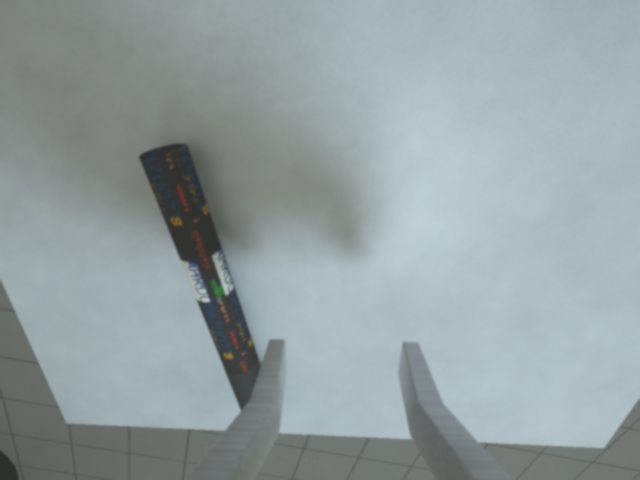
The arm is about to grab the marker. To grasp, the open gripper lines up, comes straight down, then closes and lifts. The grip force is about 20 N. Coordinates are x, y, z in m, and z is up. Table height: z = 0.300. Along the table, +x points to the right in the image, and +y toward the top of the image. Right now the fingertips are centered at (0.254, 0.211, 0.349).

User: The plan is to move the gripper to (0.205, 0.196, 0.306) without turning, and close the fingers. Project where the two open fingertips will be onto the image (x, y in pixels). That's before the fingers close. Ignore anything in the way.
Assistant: (182, 302) and (263, 303)

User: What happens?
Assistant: It's held firmly, and lifts cleanly.

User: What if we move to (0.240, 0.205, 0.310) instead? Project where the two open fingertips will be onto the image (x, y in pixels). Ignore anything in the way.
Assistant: (261, 293) and (347, 295)
